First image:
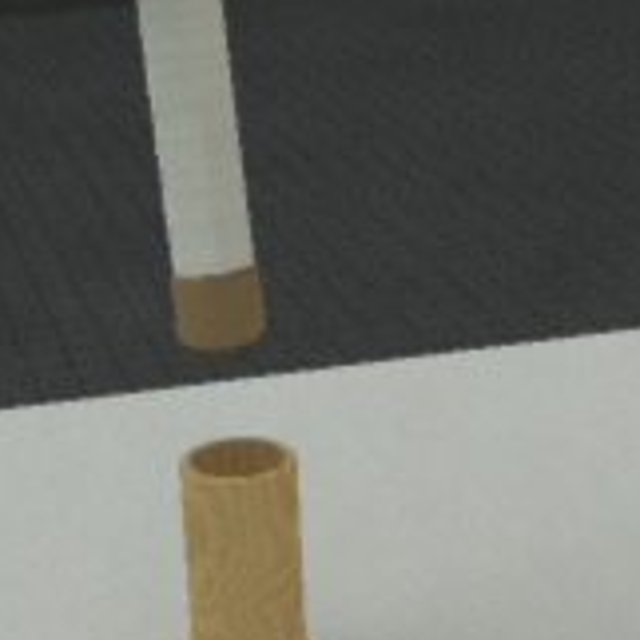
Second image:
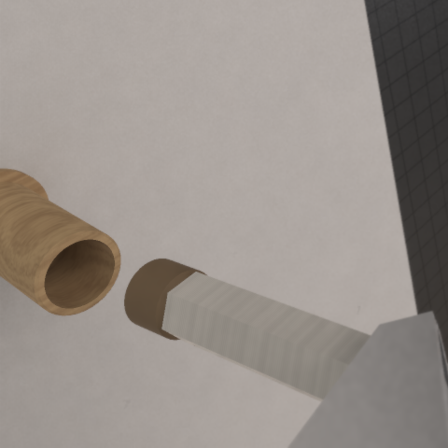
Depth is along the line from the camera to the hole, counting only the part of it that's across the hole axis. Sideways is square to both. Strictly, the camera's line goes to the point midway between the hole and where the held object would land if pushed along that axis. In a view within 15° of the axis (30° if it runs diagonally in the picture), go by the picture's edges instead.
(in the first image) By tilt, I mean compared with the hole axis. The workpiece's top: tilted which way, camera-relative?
Away from the camera.
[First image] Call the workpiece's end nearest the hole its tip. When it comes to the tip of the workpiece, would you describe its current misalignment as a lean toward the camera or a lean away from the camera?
Toward
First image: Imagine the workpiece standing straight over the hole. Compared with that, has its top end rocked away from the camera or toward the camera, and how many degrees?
Away from the camera, 5.3 degrees.
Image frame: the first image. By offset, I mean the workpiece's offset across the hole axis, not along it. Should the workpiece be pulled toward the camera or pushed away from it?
pulled
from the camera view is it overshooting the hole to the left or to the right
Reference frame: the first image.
to the left
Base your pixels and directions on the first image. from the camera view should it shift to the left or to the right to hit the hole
to the right
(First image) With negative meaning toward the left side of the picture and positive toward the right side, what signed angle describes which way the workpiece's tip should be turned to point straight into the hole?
-3.8°
